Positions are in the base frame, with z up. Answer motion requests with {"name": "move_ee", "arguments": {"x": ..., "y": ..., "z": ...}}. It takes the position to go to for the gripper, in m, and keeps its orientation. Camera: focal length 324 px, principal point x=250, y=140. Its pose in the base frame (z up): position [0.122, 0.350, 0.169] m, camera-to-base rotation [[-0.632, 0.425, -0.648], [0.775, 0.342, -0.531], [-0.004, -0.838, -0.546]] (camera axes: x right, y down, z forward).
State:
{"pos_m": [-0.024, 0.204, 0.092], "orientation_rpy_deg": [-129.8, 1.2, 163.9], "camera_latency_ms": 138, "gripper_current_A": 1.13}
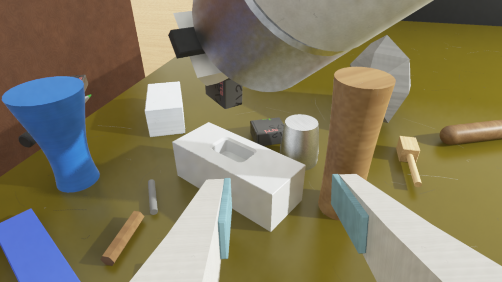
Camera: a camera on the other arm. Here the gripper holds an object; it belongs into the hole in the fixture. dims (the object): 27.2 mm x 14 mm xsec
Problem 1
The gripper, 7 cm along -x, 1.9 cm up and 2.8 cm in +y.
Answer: {"name": "move_ee", "arguments": {"x": -0.094, "y": 0.232, "z": 0.111}}
